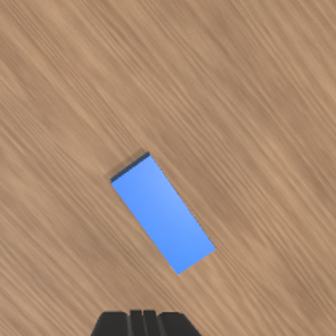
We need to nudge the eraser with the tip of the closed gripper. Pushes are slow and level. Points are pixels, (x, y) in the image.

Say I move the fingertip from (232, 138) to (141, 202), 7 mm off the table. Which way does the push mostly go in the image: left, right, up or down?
left

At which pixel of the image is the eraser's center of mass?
(163, 213)

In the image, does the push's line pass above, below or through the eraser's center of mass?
Above it

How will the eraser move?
It slides, and turns counterclockwise by about 45° (seen from above).
